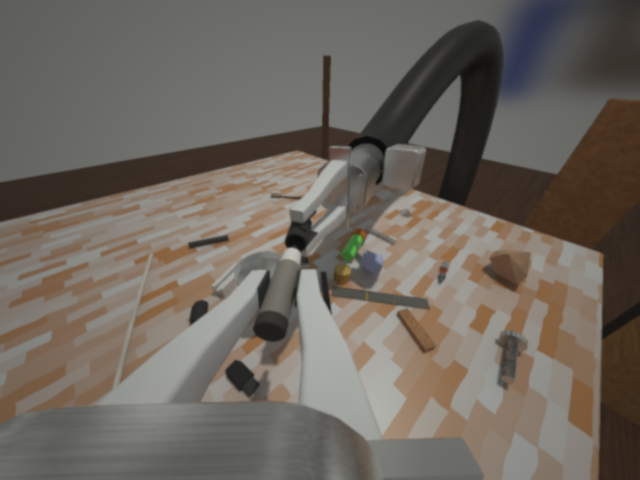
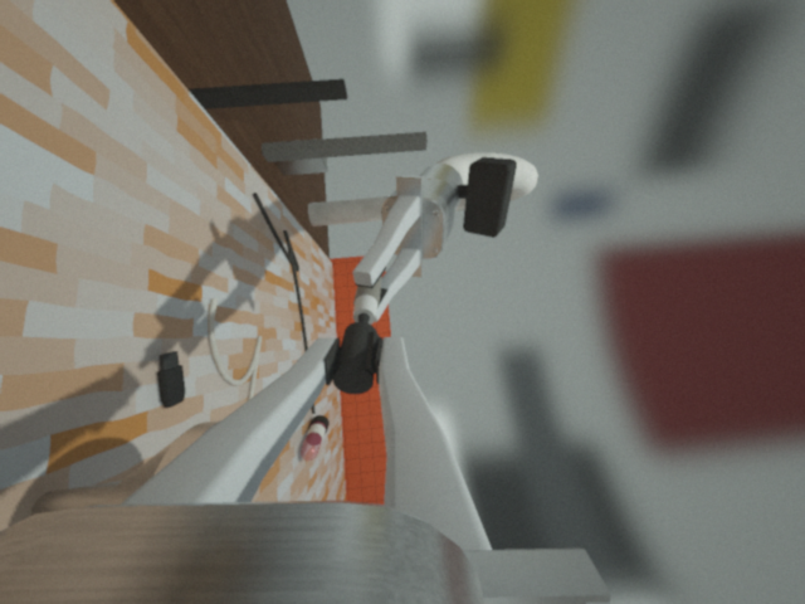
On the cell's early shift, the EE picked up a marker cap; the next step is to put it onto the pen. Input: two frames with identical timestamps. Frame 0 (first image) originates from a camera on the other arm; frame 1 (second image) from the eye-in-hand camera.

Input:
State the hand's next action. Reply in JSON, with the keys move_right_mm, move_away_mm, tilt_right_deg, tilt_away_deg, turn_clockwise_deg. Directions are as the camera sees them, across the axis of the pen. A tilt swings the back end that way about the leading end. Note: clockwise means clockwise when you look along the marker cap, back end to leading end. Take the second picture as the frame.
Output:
{"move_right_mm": 0.0, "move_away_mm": 0.0, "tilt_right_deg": 0, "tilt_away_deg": 0, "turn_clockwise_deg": 0}
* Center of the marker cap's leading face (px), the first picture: [295, 243]
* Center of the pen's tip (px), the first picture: [294, 247]
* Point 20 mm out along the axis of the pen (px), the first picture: [299, 232]
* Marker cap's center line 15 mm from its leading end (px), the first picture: [299, 232]
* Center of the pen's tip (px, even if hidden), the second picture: [362, 327]
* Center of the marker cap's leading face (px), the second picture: [361, 334]
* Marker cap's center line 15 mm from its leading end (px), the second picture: [357, 356]
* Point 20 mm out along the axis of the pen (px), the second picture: [357, 355]
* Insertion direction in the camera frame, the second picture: [-0.01, -0.56, 0.83]
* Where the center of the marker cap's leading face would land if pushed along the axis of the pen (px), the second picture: [362, 327]
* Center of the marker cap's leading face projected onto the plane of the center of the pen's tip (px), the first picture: [294, 247]
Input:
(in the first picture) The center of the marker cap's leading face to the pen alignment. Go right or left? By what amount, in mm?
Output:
0.0 mm
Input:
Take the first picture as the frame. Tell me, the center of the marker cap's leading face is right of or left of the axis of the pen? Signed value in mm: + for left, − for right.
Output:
0.0
